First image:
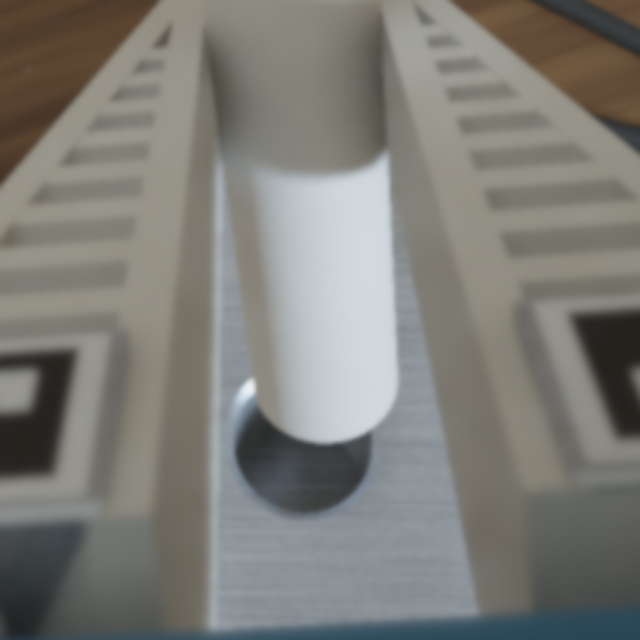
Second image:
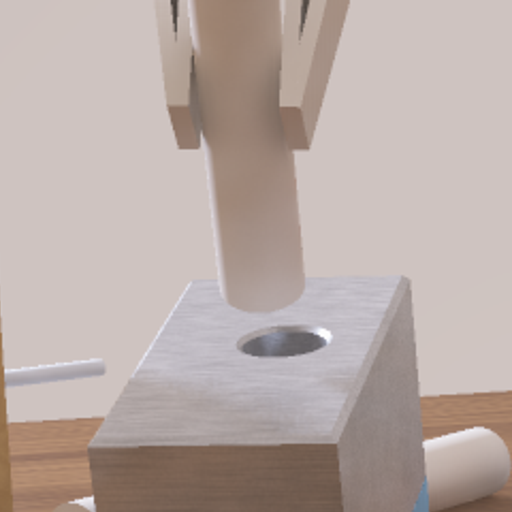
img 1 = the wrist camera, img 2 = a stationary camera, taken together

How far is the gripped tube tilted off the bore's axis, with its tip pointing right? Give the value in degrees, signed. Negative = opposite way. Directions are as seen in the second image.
0
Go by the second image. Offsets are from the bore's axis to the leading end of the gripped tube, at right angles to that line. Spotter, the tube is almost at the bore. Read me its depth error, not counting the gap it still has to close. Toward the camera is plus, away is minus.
+3.0 mm
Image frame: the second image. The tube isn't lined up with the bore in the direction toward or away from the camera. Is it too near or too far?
Too near
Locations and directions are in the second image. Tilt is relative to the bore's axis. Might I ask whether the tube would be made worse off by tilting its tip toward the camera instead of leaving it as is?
No
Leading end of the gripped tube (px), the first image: (324, 379)
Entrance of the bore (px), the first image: (302, 439)
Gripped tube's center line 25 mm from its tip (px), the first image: (311, 238)
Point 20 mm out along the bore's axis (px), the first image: (305, 392)
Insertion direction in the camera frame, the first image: [0.06, 0.52, 0.85]
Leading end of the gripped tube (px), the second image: (262, 286)
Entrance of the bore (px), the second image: (283, 341)
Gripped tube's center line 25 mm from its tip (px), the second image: (252, 182)
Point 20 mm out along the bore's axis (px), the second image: (274, 244)
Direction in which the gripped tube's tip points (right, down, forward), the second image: [0.01, 0.72, 0.69]
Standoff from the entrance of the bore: 12.7 mm
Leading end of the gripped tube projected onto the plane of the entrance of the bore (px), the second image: (268, 347)
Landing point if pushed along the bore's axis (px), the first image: (321, 409)
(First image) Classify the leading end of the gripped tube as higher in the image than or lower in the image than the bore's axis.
Higher
